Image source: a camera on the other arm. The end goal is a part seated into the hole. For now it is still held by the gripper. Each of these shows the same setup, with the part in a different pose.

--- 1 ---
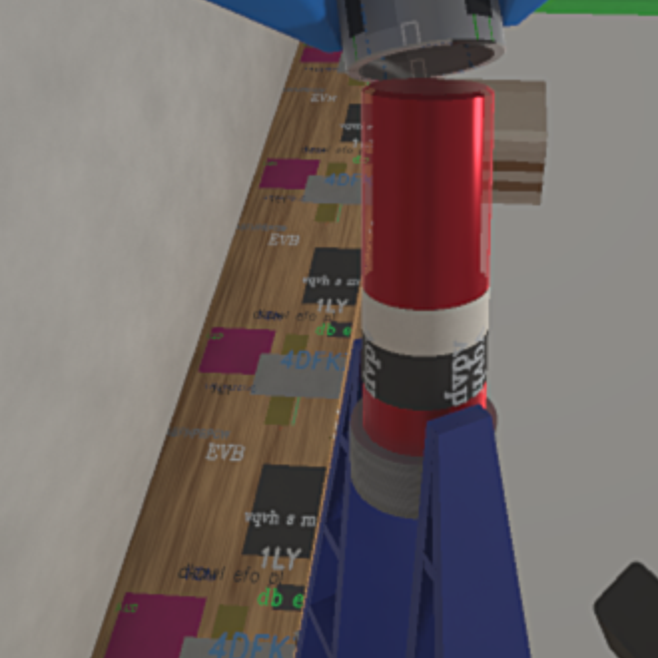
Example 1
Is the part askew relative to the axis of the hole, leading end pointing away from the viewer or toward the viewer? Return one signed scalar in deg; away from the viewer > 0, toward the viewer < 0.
-19
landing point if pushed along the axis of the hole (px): (425, 64)

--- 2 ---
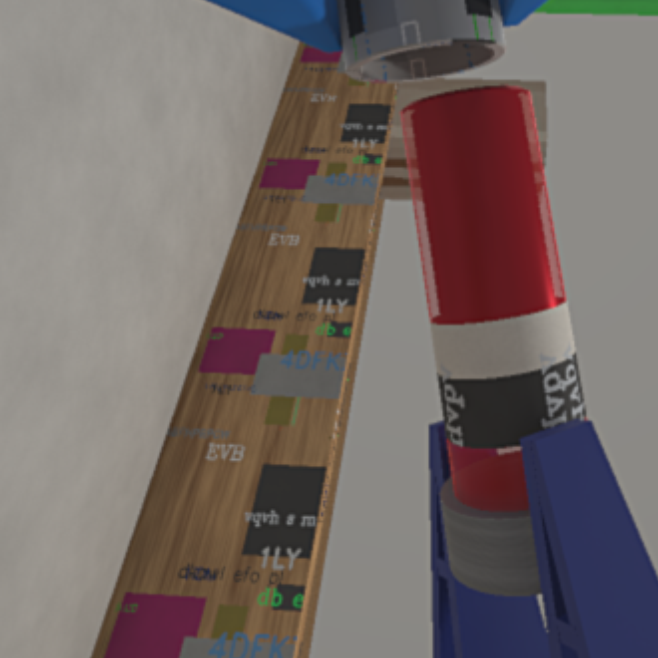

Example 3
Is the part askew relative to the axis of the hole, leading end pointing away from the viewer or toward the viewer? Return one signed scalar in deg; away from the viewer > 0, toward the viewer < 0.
0
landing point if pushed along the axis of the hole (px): (458, 61)

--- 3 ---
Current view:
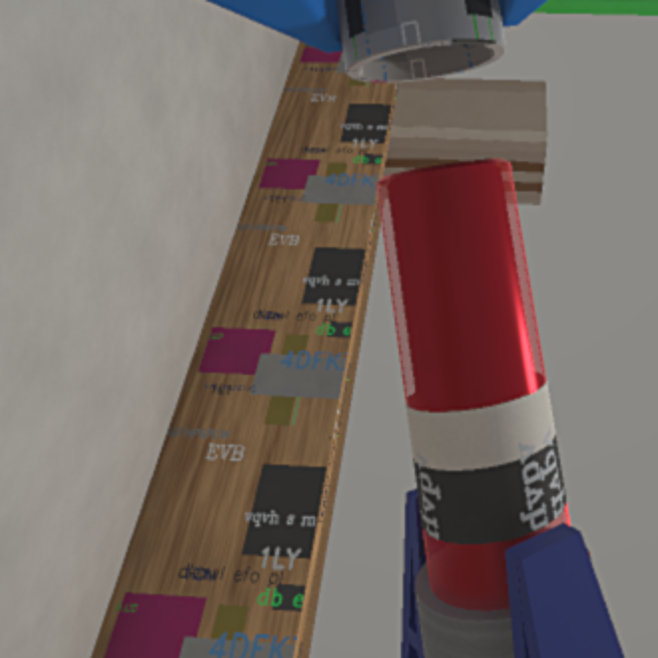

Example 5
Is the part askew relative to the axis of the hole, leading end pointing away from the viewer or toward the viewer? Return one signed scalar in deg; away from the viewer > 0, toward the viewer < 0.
0
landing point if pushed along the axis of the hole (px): (427, 63)

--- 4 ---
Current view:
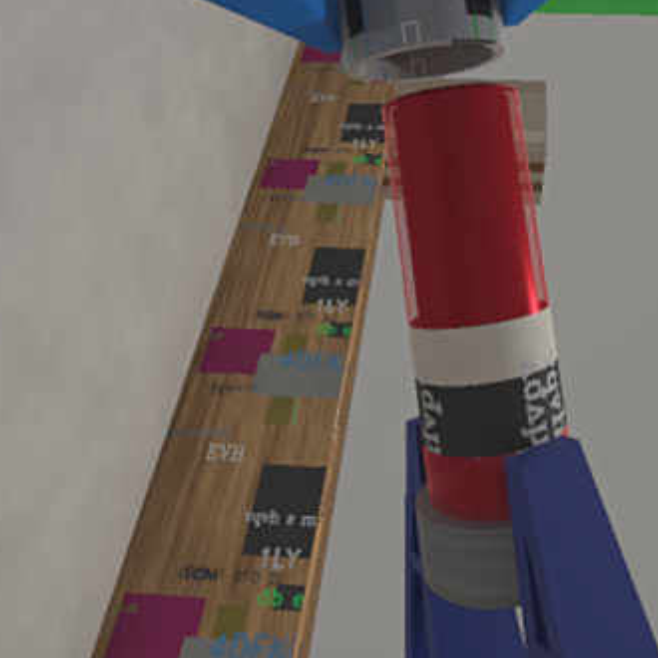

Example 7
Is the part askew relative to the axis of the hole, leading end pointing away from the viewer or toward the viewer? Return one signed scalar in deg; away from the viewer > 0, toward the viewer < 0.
-1
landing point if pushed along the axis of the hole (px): (443, 58)

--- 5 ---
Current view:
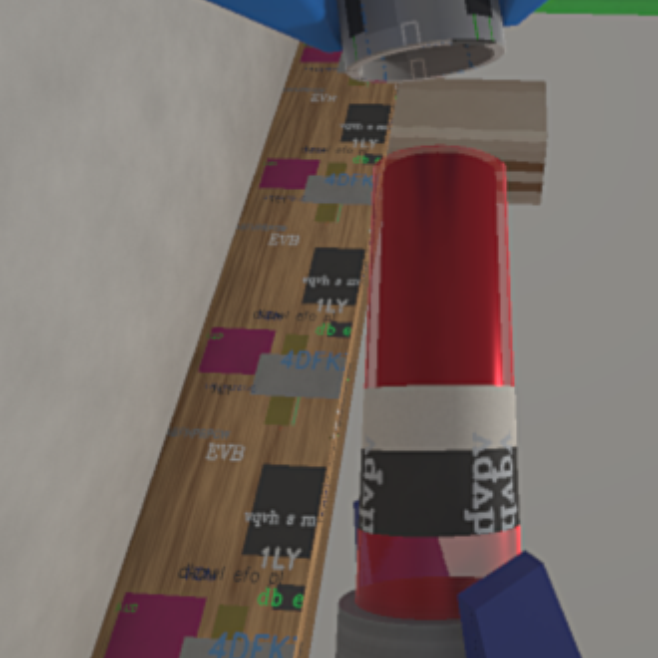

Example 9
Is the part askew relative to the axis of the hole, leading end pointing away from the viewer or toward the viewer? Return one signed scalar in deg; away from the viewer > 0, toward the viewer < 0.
+15
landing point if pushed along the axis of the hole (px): (425, 68)

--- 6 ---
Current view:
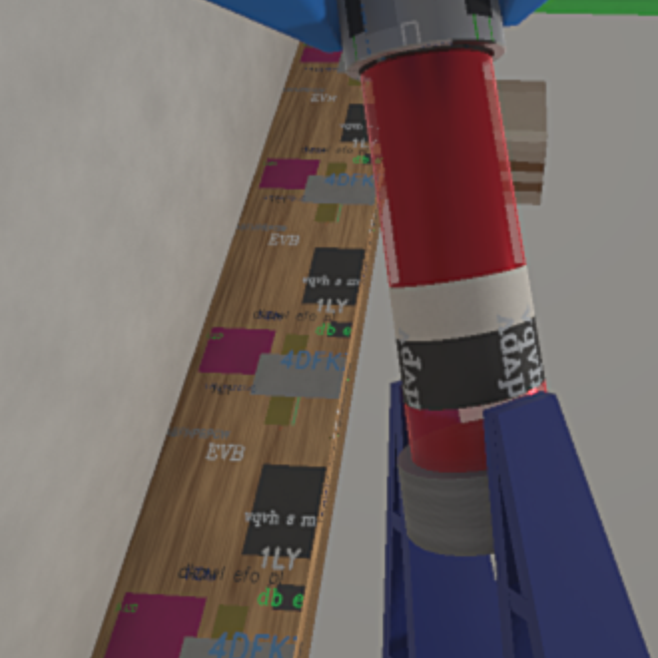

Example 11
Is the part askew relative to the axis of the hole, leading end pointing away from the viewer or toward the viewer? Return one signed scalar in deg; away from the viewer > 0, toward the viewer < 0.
0
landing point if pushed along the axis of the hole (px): (425, 64)

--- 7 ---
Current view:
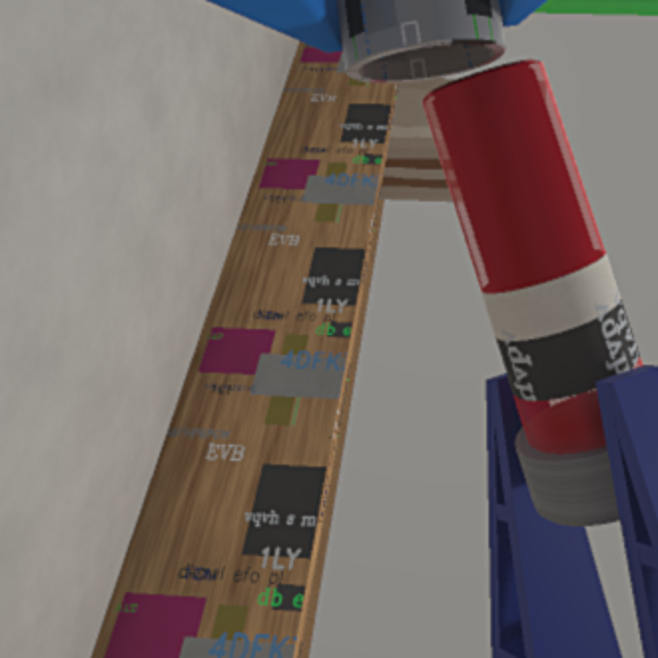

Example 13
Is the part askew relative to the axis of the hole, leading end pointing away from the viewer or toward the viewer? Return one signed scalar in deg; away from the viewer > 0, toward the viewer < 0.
-4
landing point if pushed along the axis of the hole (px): (478, 63)

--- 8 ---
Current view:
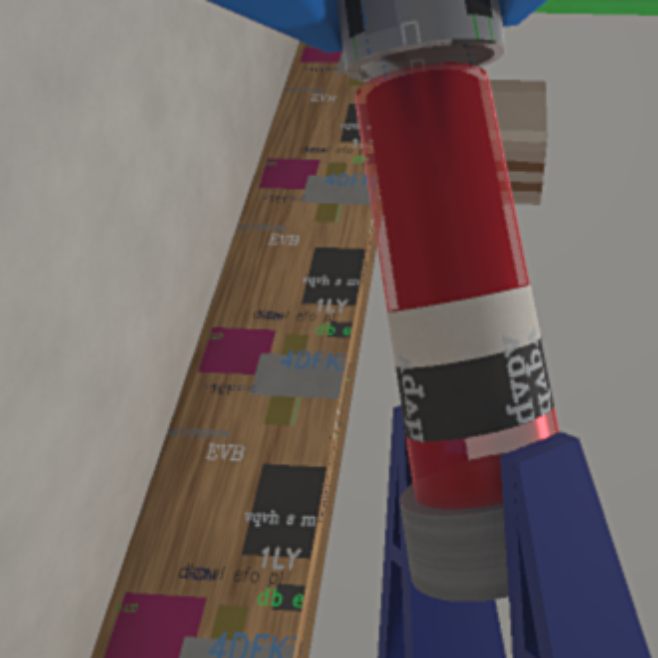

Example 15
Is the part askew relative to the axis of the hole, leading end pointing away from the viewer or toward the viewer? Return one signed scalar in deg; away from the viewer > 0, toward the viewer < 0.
+4
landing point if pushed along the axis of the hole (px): (418, 63)
